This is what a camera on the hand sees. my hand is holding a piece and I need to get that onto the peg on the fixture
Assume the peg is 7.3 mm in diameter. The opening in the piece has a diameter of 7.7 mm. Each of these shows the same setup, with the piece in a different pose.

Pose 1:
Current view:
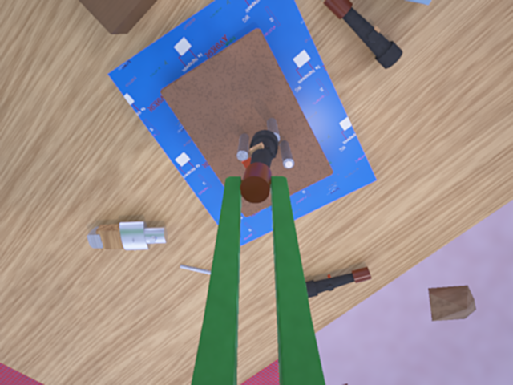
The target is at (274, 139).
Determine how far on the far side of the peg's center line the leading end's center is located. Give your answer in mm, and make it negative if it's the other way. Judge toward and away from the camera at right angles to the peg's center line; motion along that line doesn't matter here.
-5

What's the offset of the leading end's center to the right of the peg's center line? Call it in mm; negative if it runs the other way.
-6

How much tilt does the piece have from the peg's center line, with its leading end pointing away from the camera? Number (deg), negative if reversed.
1
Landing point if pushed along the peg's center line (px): (264, 132)

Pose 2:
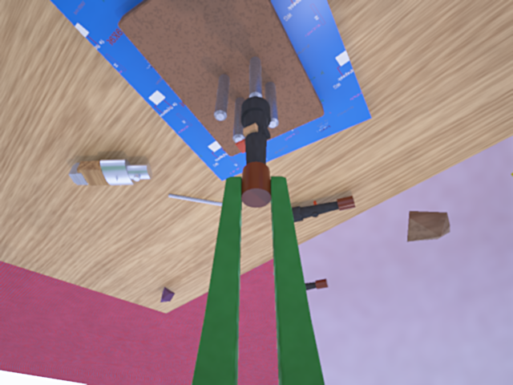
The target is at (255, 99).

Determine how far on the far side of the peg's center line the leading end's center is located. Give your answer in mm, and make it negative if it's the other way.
0

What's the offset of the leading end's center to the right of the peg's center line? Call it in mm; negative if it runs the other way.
0

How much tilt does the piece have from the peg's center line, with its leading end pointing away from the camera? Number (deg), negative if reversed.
0
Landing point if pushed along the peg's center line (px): (255, 99)

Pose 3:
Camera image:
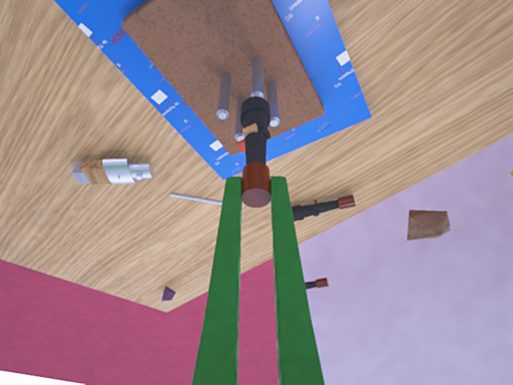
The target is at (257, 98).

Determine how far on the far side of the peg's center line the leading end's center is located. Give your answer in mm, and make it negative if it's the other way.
-1

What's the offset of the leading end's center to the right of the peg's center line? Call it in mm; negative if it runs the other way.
-1

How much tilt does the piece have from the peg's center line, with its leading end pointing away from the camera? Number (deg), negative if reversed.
0
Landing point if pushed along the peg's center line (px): (255, 96)
